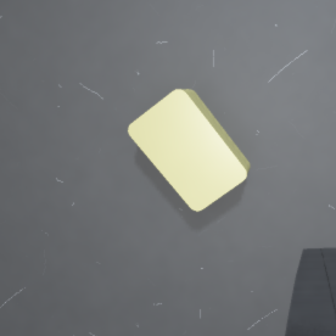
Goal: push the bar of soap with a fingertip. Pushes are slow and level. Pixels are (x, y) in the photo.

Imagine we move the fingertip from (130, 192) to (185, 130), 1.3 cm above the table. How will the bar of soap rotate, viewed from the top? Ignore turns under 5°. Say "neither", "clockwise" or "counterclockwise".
clockwise
